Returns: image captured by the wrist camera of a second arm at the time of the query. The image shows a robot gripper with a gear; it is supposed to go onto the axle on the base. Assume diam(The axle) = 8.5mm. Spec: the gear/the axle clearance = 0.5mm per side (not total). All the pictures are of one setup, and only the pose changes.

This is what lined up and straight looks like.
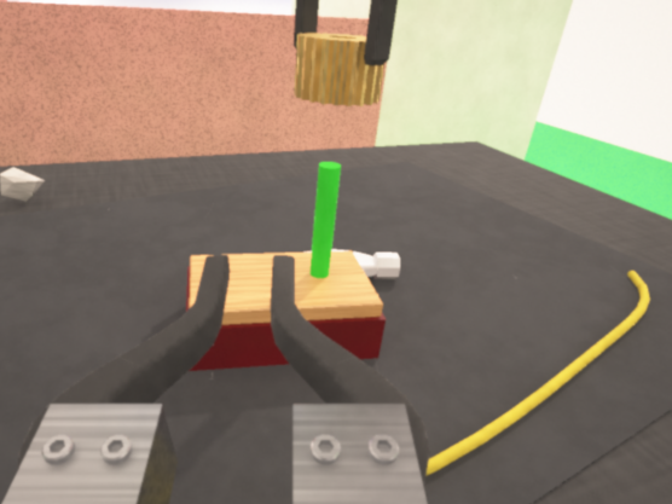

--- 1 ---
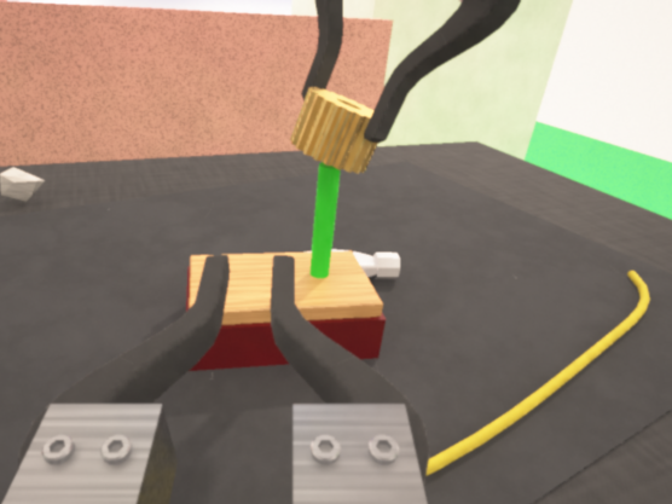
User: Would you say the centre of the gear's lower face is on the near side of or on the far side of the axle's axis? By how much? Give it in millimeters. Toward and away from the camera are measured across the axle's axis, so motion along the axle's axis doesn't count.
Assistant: Near side, 3.0 mm
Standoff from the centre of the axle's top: 4.8 mm

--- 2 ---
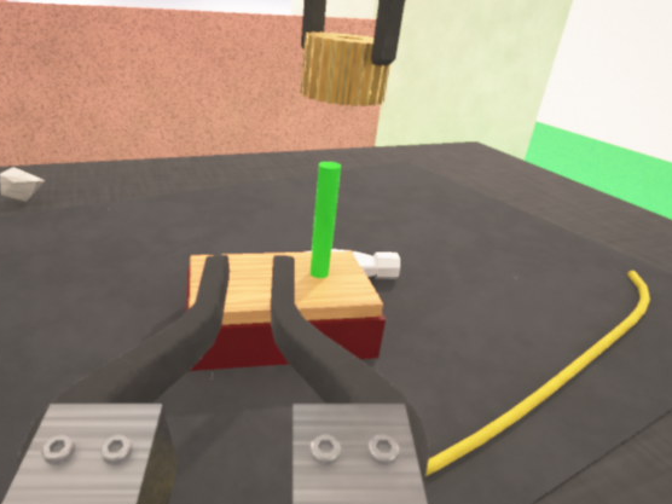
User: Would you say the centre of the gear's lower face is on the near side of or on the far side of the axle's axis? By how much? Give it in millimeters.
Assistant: Far side, 3.4 mm
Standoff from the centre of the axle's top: 24.6 mm

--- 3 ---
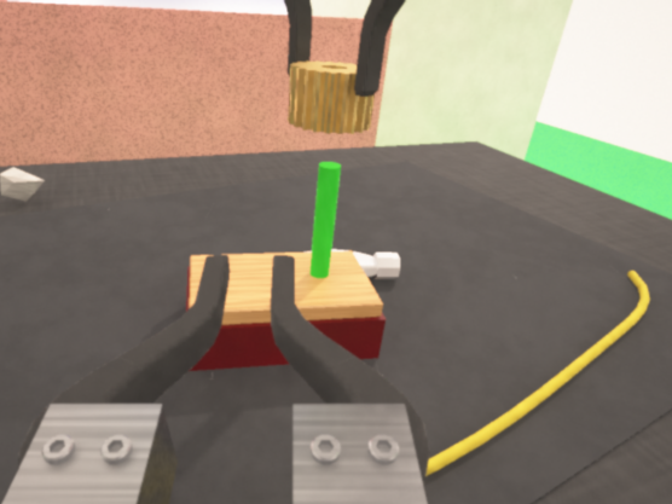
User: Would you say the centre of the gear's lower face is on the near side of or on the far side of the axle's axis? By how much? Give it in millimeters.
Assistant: Far side, 0.7 mm
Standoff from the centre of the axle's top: 15.3 mm

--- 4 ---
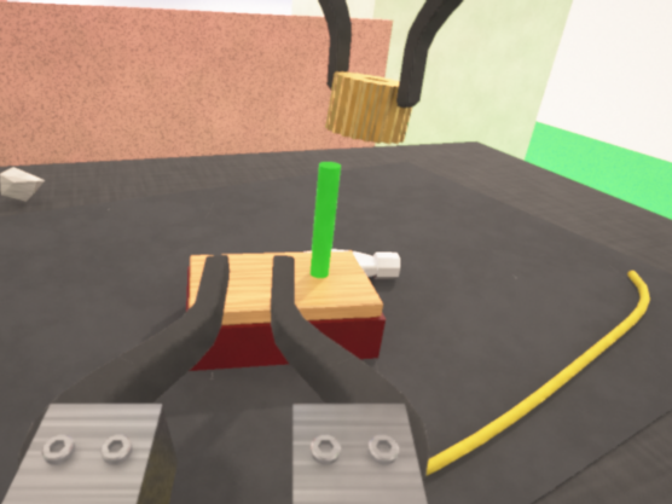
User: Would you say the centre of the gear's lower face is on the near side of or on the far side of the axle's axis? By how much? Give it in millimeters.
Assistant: Far side, 6.7 mm
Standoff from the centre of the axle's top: 11.5 mm

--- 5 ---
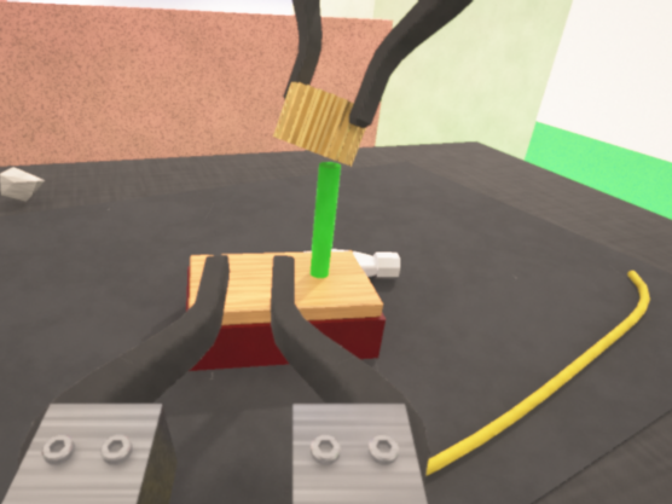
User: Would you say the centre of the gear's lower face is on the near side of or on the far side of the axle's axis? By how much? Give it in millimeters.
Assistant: Near side, 6.6 mm
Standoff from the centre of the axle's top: 6.6 mm

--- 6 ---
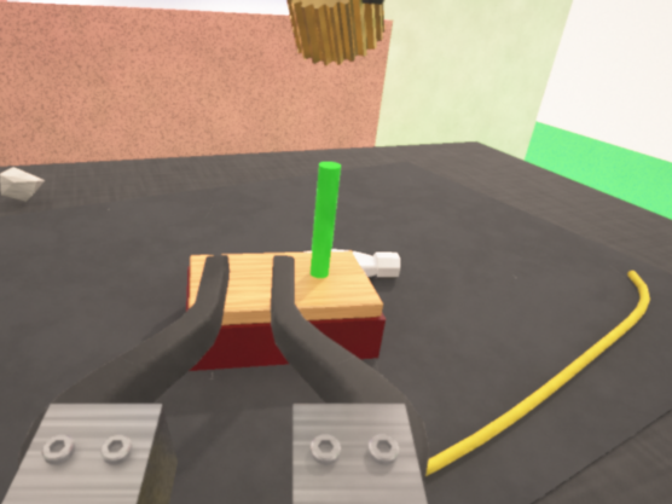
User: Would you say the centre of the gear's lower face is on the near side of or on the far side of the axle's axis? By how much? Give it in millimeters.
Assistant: Far side, 2.7 mm
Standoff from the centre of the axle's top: 44.2 mm

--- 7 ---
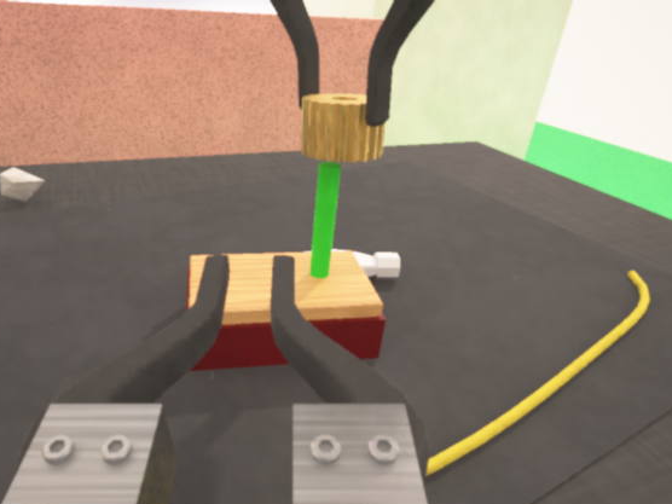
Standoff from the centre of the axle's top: 5.1 mm
